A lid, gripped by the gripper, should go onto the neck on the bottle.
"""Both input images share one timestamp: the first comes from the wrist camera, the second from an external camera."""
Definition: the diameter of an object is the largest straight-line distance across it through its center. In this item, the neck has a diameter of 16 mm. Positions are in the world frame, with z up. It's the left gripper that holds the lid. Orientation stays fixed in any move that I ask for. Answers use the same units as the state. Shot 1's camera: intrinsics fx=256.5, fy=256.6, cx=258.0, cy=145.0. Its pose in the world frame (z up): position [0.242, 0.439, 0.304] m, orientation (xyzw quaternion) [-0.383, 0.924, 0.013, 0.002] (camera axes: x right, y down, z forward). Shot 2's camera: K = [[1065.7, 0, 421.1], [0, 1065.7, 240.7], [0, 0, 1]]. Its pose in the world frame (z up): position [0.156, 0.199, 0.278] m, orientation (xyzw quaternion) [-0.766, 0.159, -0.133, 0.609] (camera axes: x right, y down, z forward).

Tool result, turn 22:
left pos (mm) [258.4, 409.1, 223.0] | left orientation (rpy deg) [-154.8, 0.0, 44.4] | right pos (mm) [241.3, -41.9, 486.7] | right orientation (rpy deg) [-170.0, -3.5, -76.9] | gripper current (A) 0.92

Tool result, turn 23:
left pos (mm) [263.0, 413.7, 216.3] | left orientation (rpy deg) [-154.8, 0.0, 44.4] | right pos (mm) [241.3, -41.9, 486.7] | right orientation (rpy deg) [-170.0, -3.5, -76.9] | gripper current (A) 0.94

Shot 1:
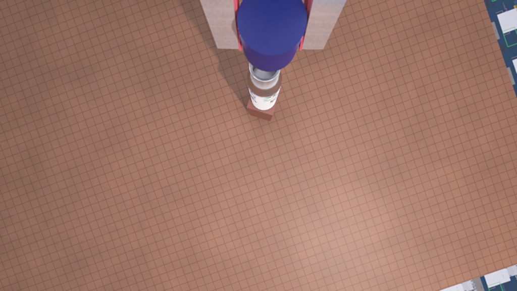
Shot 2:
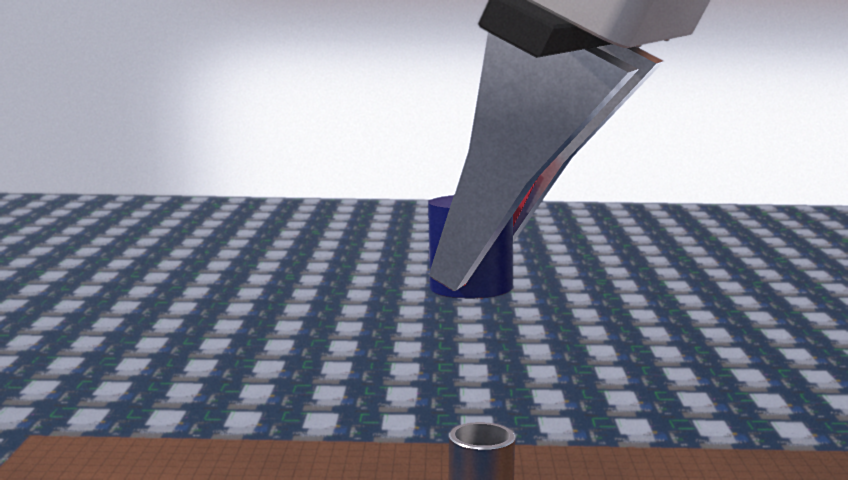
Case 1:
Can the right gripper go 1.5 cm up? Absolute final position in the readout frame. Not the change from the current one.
[241.3, -41.9, 501.7]
